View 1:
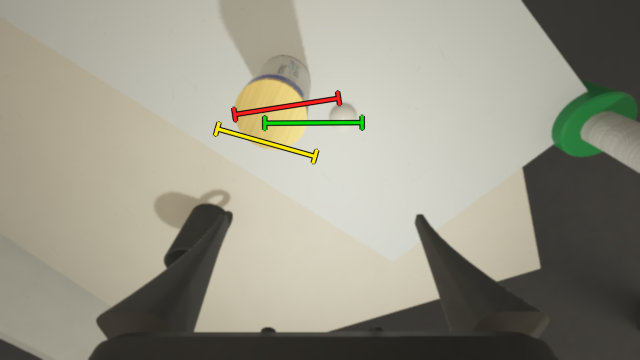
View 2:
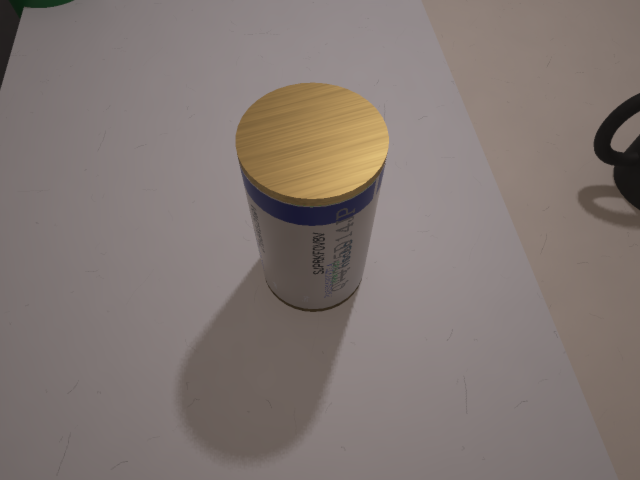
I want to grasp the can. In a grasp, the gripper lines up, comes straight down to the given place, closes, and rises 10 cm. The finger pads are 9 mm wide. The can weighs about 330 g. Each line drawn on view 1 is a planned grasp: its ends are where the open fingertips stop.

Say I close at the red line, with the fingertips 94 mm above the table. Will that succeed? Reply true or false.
true
